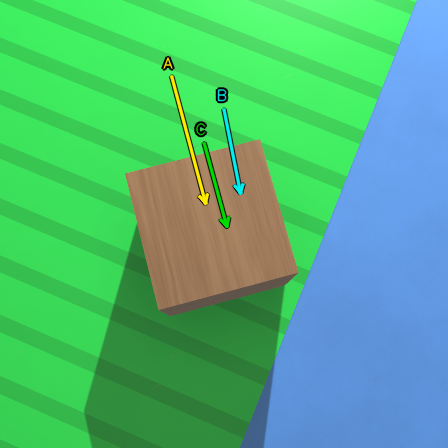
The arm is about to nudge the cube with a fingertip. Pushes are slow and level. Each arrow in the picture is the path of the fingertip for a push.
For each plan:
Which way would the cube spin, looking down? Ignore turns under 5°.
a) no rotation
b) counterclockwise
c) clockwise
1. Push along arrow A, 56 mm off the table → a
